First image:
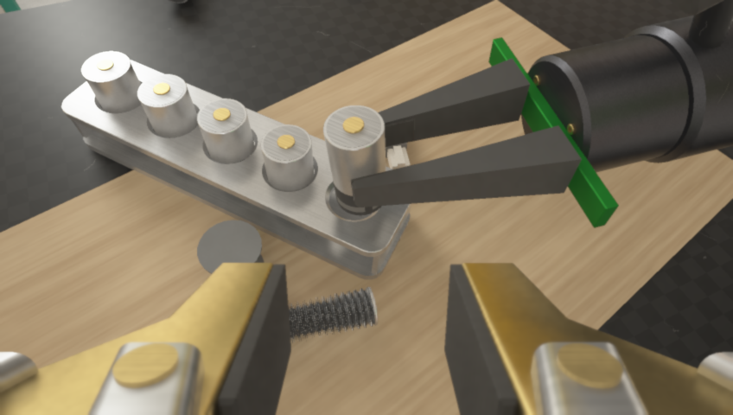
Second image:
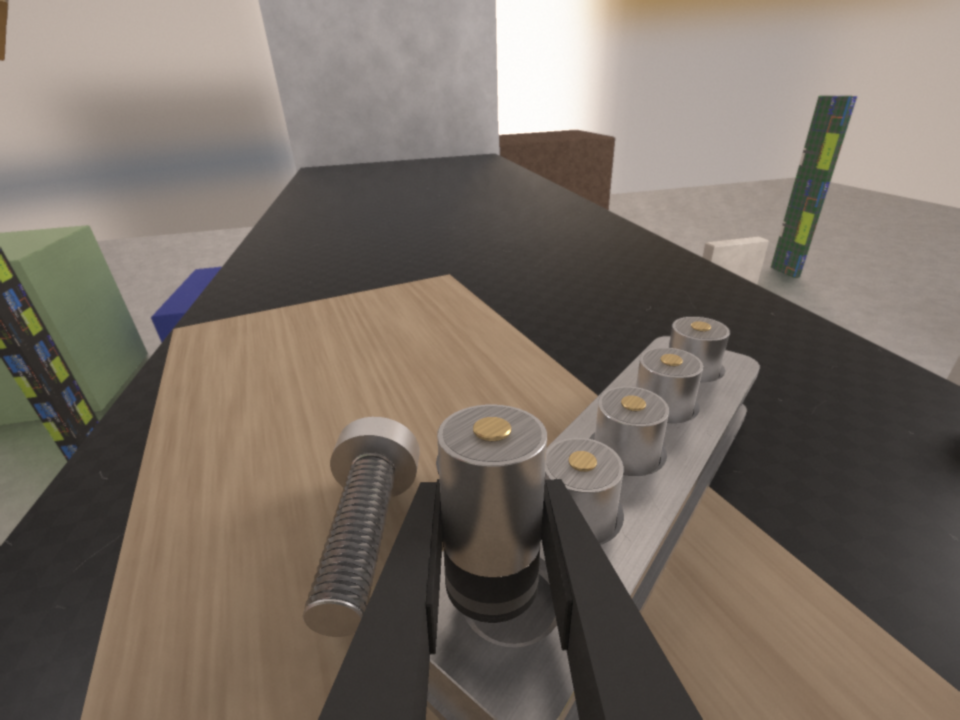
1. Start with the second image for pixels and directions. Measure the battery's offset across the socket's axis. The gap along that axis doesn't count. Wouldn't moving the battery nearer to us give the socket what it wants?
No

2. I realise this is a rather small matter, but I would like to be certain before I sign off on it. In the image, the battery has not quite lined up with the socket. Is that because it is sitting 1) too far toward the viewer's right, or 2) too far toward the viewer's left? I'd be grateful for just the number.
2

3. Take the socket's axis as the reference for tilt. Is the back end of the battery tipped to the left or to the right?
right

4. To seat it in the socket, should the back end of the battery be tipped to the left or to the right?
left

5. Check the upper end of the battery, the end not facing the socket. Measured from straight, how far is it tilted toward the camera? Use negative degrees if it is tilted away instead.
-6°

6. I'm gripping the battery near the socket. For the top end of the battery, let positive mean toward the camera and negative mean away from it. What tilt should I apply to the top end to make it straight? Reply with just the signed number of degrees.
6
